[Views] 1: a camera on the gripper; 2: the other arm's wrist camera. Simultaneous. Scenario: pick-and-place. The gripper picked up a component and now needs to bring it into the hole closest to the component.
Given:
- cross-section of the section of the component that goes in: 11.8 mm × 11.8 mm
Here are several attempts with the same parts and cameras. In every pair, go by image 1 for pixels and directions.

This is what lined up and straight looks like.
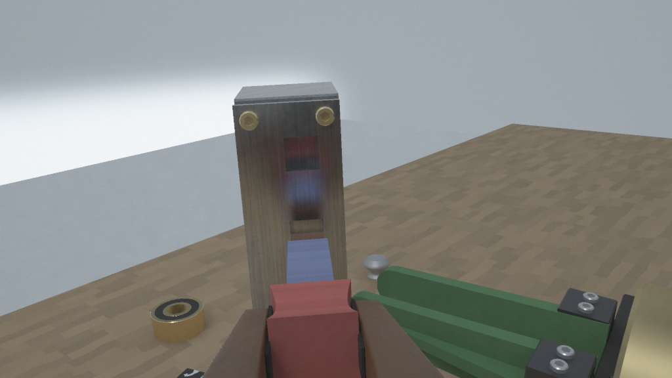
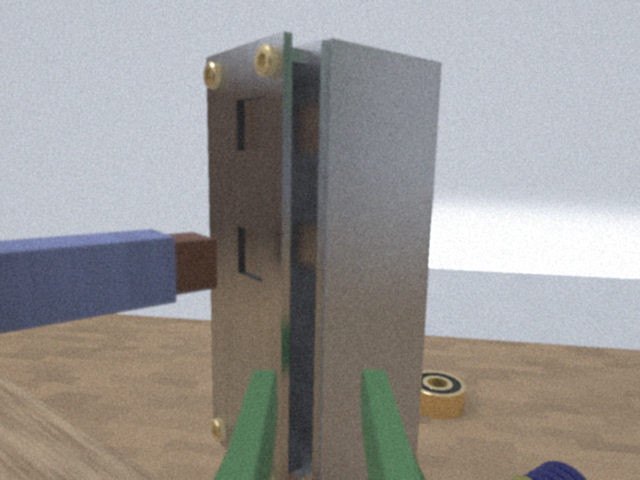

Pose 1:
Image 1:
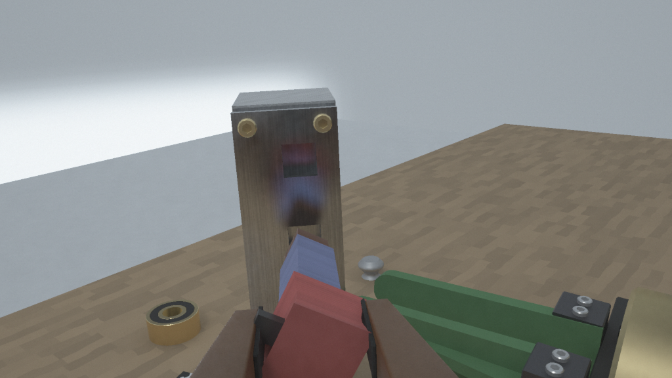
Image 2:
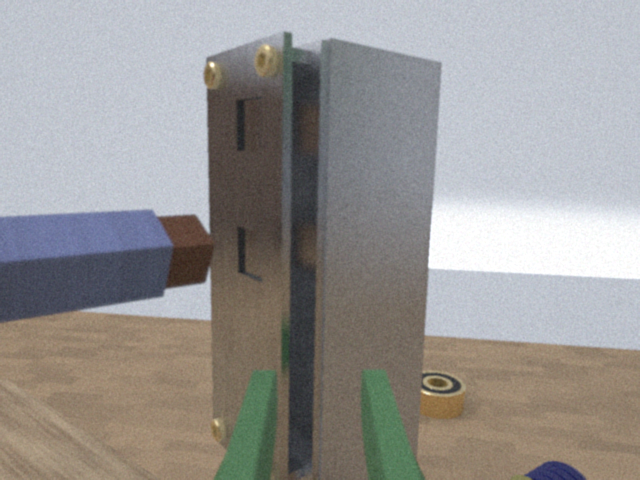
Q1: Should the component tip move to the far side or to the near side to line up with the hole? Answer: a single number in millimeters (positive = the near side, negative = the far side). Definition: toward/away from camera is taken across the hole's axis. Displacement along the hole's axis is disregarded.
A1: -3
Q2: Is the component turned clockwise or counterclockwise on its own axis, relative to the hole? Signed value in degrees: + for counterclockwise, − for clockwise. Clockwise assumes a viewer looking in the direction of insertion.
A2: -28
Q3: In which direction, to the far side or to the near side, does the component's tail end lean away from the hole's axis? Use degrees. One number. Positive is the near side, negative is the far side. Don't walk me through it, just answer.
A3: 0
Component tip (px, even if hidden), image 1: [306, 247]
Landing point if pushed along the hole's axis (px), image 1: [304, 234]
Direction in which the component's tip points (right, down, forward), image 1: [-0.07, -0.29, 0.95]
